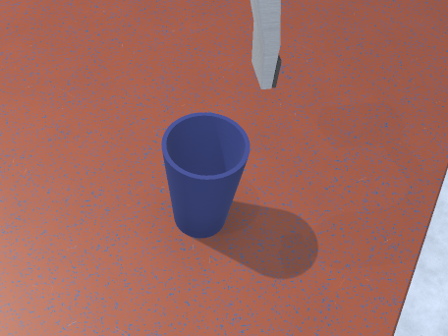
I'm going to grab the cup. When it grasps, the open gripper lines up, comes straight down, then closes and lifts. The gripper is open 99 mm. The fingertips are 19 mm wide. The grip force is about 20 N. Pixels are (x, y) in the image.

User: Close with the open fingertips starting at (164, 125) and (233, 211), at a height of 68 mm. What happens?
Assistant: It's held firmly, and lifts cleanly.
